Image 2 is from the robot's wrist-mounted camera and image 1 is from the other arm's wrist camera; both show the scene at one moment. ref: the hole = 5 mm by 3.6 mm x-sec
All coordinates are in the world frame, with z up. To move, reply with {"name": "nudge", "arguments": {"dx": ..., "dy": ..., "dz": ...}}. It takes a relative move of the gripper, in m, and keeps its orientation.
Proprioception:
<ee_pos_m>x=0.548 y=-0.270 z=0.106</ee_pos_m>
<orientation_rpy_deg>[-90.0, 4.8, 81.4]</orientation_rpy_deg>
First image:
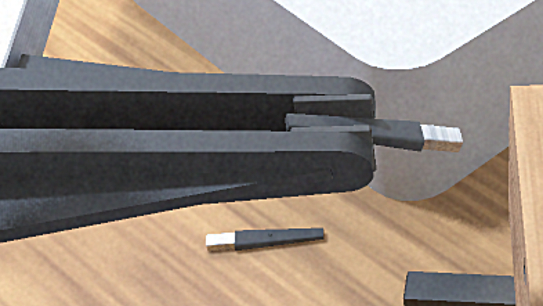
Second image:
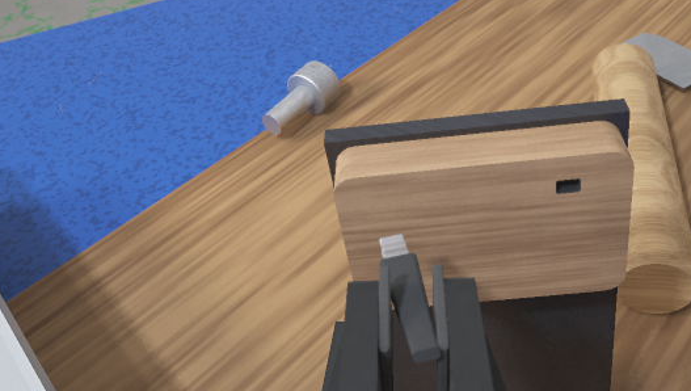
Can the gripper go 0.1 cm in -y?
{"name": "nudge", "arguments": {"dx": 0.000, "dy": -0.001, "dz": 0.000}}
